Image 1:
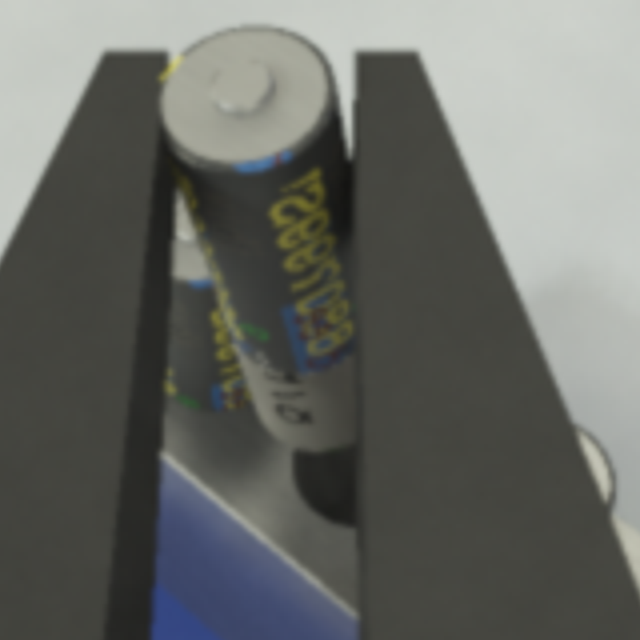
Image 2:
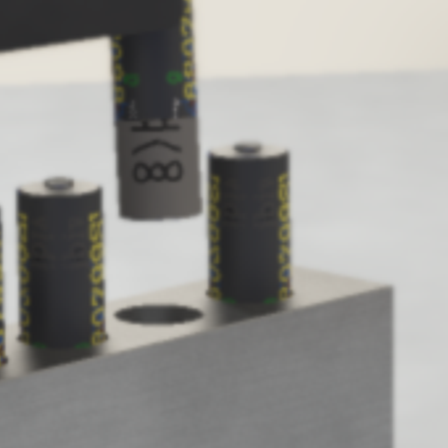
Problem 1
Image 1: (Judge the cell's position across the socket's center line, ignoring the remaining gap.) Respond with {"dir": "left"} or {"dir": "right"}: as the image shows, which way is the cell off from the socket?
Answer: {"dir": "left"}

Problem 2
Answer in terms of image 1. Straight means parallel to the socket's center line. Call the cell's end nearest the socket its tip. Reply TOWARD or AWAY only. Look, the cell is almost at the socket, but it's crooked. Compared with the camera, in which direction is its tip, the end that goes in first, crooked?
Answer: AWAY

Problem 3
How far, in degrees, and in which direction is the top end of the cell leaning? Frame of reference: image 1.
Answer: 5.6° to the left
